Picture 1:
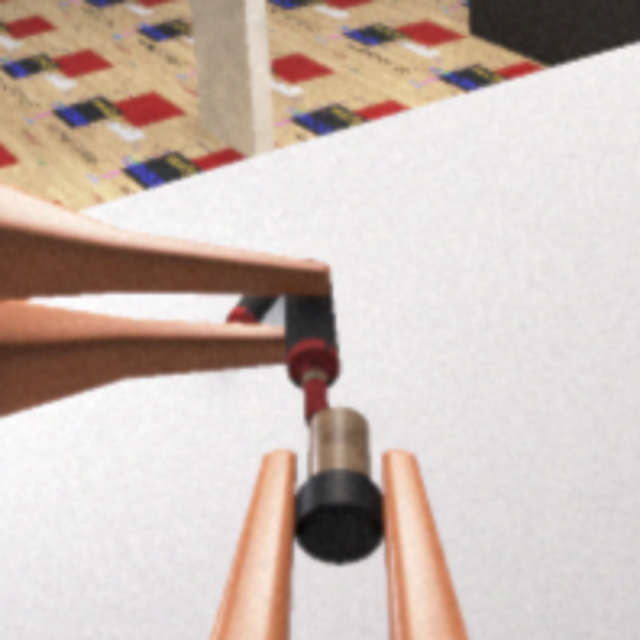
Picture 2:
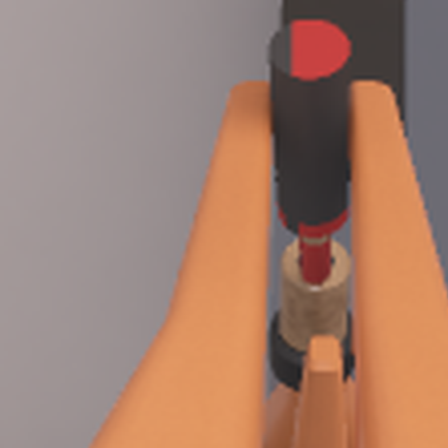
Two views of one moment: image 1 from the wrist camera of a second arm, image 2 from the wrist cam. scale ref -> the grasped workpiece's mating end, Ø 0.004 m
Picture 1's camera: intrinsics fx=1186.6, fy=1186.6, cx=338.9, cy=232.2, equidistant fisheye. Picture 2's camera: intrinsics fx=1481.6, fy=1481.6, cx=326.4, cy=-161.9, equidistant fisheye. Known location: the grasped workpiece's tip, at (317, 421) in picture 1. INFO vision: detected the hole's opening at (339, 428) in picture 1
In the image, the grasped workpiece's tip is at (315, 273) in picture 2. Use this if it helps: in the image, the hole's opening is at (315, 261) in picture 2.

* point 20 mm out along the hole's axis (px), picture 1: (339, 350)
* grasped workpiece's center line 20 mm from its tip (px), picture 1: (312, 349)
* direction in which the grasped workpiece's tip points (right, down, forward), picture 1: [0.06, 0.48, -0.88]
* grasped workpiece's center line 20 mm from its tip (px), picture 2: (312, 178)
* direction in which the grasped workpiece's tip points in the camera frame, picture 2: [0.01, 0.79, 0.62]
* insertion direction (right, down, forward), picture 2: [-0.03, 0.82, 0.57]
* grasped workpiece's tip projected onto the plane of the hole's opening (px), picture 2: (315, 280)
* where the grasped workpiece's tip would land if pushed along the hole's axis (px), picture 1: (317, 428)
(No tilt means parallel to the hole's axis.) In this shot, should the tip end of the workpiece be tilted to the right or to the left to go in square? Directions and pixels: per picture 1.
It should be tilted to the left.
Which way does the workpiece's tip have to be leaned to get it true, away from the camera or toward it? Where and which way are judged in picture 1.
Away
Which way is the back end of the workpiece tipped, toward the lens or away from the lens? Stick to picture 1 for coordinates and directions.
Away from the lens
